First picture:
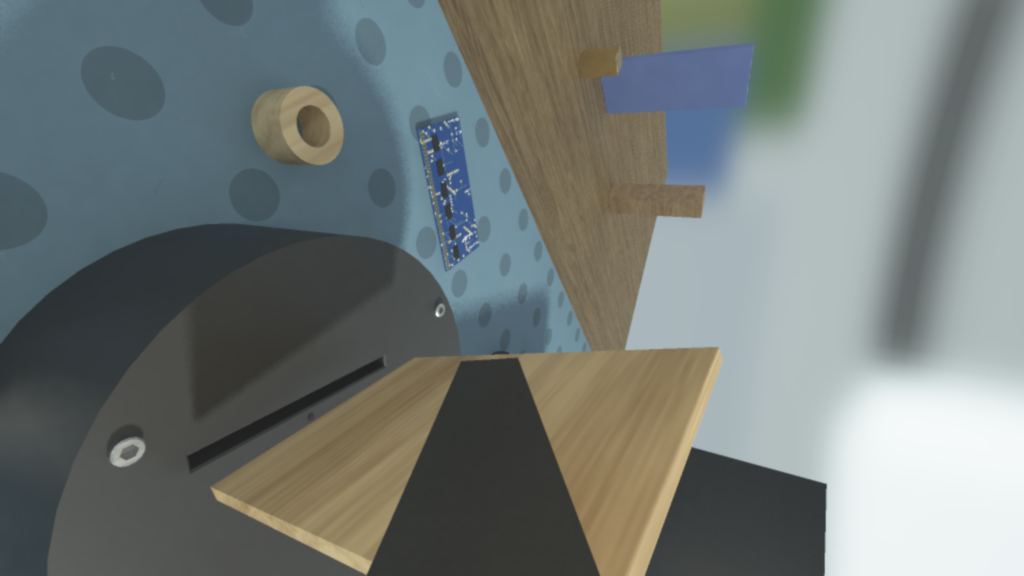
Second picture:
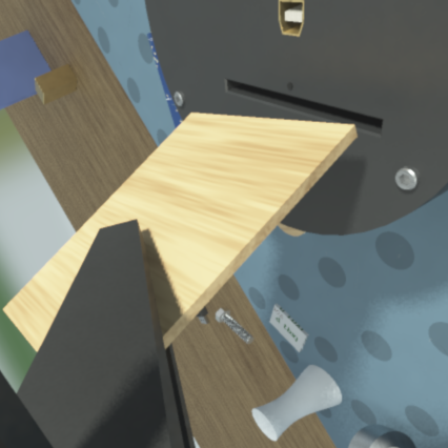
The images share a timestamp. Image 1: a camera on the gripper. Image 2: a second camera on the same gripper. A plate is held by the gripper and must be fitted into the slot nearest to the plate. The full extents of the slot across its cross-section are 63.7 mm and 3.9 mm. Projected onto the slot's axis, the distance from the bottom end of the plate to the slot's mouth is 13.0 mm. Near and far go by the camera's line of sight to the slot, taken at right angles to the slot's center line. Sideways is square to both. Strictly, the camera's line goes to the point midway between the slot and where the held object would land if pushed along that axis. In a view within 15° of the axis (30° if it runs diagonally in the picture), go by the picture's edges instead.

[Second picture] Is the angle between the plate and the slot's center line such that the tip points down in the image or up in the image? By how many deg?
up, 19 degrees
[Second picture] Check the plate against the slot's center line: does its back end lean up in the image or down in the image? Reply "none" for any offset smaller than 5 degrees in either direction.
down
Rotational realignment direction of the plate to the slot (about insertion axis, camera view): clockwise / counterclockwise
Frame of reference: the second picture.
clockwise
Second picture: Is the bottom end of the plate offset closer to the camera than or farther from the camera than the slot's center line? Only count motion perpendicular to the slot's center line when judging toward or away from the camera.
closer
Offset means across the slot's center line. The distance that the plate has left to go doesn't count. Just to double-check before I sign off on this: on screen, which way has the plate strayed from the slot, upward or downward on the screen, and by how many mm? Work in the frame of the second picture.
Downward, 1.0 mm
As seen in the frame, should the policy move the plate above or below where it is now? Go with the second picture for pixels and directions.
Above
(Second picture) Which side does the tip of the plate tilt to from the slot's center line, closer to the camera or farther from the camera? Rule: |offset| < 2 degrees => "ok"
ok
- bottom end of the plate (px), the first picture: [335, 414]
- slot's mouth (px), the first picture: [308, 401]
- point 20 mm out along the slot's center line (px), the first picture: [357, 419]
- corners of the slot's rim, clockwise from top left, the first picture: [189, 456], [384, 356], [385, 366], [192, 470]
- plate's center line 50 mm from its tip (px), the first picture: [461, 428]
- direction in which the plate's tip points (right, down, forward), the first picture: [-0.78, 0.12, 0.61]
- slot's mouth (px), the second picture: [290, 103]
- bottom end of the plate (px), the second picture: [260, 122]
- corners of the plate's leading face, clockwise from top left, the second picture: [191, 112], [355, 124], [357, 135], [195, 120]
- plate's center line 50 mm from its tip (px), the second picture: [149, 240]
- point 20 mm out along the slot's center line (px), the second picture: [238, 129]
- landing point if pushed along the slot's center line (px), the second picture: [294, 105]
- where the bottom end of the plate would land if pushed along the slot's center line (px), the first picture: [304, 403]
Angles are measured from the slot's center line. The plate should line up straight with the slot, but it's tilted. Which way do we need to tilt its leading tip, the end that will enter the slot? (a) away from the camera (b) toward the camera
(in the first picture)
b
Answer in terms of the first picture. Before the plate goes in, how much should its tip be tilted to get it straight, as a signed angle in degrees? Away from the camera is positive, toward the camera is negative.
-17°
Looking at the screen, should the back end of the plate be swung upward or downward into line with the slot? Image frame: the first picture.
downward
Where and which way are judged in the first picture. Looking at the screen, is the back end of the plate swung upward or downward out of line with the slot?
upward
